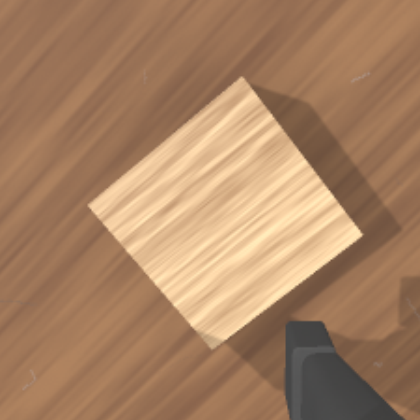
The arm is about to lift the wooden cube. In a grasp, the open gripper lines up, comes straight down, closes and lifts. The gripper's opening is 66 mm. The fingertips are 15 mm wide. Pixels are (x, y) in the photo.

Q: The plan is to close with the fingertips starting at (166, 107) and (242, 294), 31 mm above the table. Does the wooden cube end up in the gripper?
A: No
